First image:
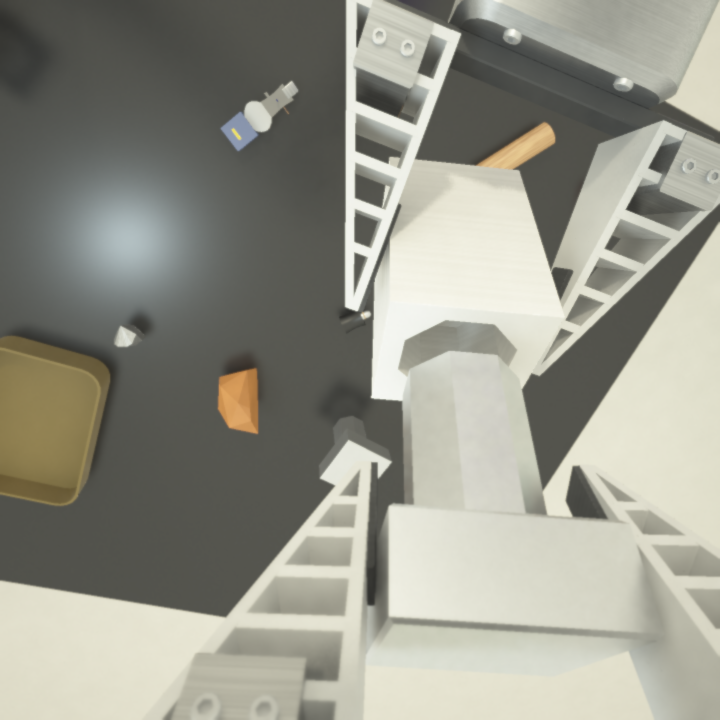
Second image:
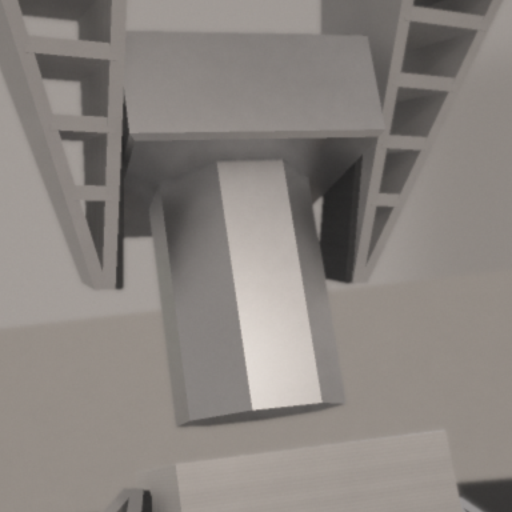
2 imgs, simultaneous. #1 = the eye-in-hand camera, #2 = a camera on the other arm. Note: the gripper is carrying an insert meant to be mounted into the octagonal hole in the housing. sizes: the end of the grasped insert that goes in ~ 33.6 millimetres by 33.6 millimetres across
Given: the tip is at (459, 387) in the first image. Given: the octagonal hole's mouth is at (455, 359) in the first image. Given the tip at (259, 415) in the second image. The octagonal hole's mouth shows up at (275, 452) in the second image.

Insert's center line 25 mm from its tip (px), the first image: (466, 459)
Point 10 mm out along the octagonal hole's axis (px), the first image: (458, 385)
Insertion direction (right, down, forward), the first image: [0.04, -0.78, 0.63]
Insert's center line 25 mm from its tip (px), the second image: (242, 302)
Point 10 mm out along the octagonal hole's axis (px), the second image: (268, 404)
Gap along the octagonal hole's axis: 0.0082 m
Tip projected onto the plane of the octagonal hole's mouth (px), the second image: (265, 454)
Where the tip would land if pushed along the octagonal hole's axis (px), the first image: (456, 366)
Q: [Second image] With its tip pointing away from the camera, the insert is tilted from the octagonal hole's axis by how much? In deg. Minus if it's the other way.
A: 0
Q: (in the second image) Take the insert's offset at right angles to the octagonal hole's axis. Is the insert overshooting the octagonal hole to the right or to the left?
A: left
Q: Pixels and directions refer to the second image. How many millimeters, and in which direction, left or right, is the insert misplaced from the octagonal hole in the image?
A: 2.2 mm, left
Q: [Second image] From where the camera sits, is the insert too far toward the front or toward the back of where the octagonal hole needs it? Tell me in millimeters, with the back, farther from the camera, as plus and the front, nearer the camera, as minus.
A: +2.8 mm
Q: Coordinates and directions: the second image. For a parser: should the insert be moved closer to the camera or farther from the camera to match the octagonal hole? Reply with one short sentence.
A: It should be moved closer to the camera.
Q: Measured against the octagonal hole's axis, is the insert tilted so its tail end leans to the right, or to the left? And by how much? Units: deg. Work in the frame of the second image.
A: 0°
